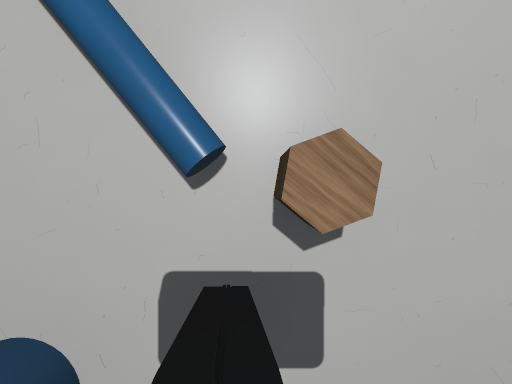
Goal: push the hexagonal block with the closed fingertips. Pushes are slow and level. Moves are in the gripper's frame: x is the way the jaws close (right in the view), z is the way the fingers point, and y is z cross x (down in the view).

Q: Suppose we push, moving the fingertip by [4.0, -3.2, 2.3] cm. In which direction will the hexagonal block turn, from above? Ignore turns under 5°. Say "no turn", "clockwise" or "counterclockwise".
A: counterclockwise
